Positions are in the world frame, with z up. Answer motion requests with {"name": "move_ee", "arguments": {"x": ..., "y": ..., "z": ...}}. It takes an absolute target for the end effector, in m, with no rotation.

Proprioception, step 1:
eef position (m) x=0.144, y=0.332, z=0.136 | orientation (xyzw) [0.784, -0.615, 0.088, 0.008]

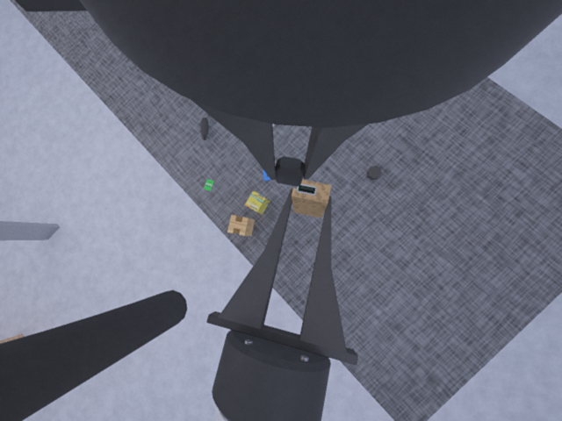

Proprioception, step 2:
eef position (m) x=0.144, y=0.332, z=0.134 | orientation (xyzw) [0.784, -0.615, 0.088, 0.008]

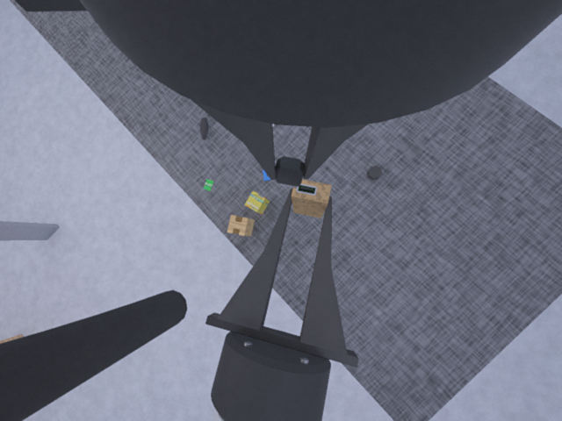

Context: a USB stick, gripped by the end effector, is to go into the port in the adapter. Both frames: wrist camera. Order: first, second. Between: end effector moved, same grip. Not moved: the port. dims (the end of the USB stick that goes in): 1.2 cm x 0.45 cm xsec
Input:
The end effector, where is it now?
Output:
x=0.144, y=0.332, z=0.134

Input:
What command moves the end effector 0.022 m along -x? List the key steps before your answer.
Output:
Now at x=0.144, y=0.332, z=0.134
Move by x=-0.022, y=0.000, z=0.000
x: 0.144 - 0.022 = 0.122
y: 0.332 + 0.000 = 0.332
z: 0.134 + 0.000 = 0.134
Answer: {"name": "move_ee", "arguments": {"x": 0.122, "y": 0.332, "z": 0.134}}

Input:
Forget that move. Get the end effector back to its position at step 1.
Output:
{"name": "move_ee", "arguments": {"x": 0.144, "y": 0.332, "z": 0.136}}
